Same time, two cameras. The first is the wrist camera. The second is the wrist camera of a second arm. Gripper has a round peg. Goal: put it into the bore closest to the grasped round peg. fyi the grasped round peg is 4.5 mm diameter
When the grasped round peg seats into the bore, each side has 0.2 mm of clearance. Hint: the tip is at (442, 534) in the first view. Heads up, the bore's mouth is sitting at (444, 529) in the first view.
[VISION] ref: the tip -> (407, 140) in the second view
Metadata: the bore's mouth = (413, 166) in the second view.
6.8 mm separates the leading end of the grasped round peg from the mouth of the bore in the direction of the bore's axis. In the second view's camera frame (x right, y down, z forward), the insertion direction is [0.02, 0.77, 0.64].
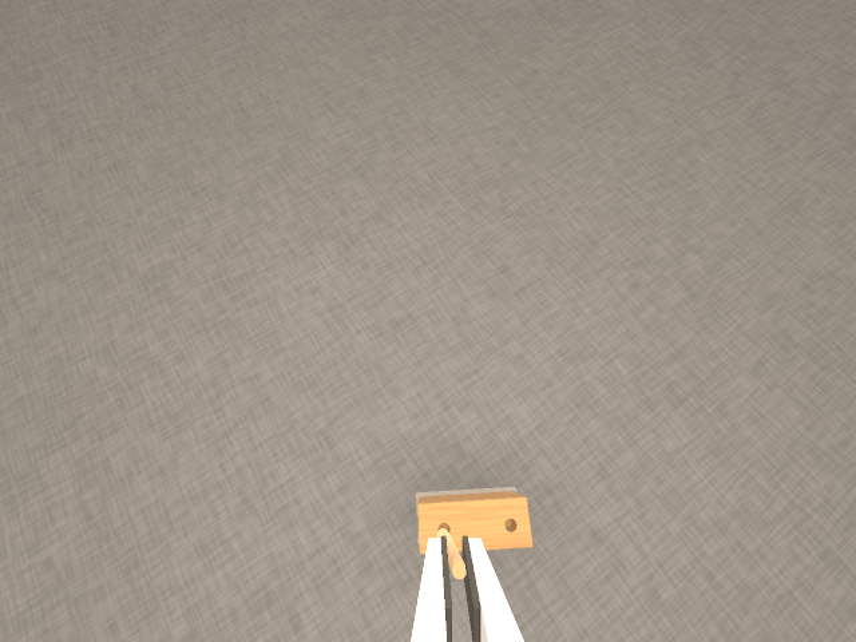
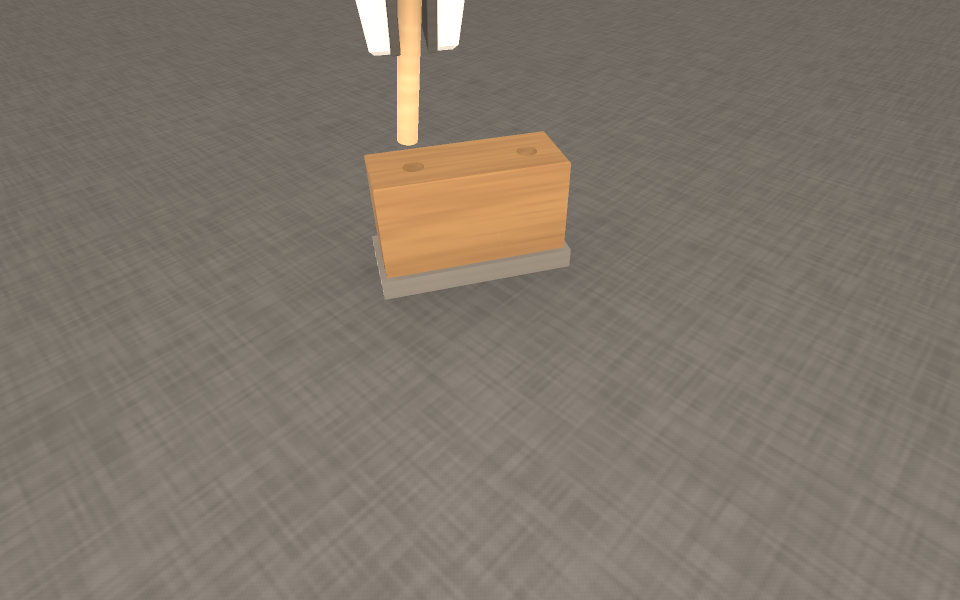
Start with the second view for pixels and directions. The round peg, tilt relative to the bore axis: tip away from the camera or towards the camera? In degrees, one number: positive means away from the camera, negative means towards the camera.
5
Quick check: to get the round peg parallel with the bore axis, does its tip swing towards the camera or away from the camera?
towards
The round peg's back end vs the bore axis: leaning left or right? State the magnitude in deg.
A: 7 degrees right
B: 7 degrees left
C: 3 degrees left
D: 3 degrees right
A
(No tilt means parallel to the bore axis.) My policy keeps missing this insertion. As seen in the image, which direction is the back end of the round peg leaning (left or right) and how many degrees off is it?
Right, 7 degrees
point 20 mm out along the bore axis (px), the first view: (446, 541)
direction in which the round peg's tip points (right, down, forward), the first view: [-0.11, 0.25, 0.96]
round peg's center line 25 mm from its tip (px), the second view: (409, 19)
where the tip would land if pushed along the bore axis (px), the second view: (410, 168)
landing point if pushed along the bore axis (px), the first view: (442, 531)
